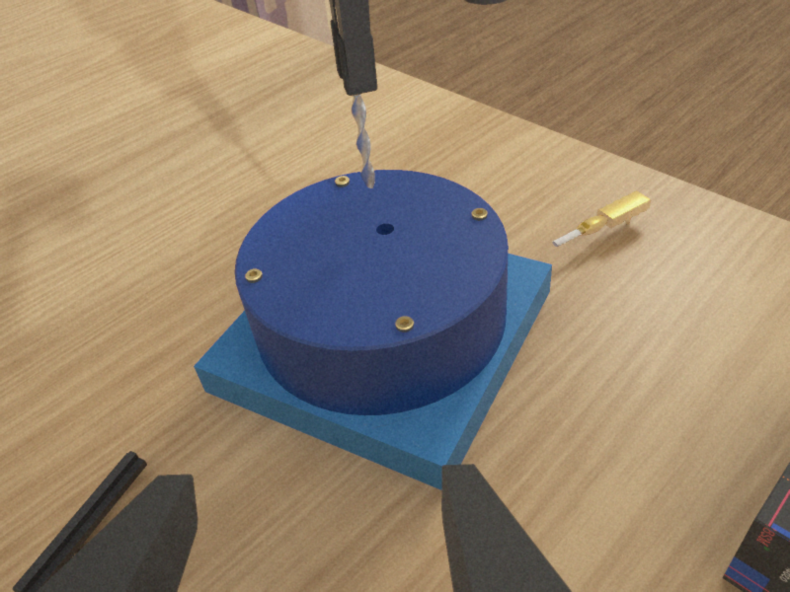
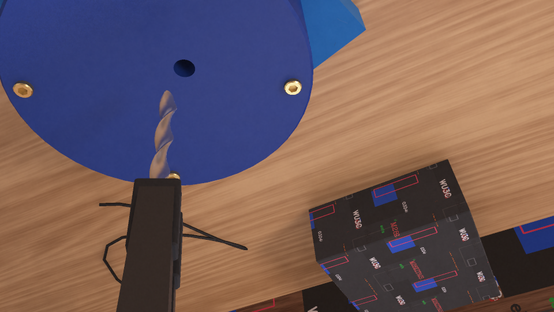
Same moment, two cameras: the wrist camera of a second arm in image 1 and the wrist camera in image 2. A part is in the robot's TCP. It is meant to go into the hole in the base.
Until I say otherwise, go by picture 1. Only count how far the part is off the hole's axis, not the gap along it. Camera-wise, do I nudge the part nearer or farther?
nearer

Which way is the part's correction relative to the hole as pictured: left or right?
Right

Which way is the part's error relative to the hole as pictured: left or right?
Left

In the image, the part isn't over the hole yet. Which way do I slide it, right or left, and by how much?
Right, 4.1 mm
